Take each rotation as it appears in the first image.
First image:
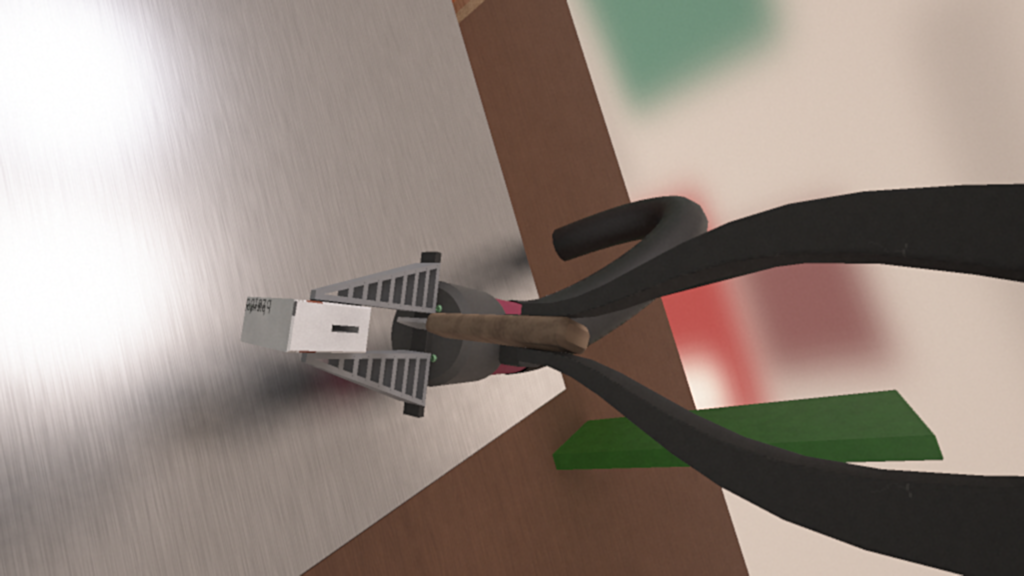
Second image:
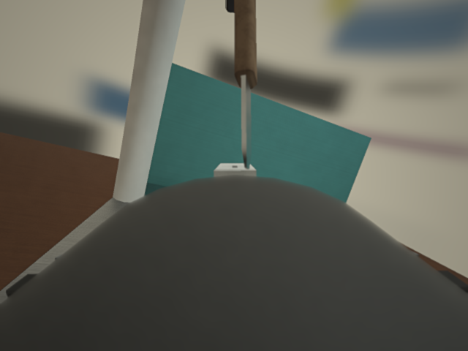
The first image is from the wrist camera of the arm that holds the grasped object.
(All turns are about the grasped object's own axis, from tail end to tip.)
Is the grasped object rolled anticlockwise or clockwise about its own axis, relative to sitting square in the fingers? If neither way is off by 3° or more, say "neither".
clockwise

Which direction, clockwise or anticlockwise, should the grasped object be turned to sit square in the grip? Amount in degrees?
anticlockwise, 15°
